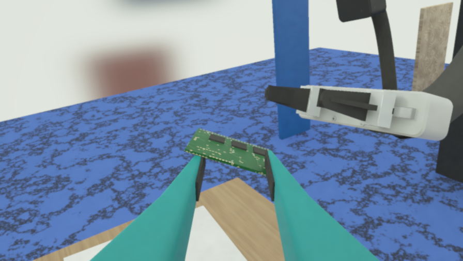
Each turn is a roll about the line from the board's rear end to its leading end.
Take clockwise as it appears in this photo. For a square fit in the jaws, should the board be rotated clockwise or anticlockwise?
Anticlockwise
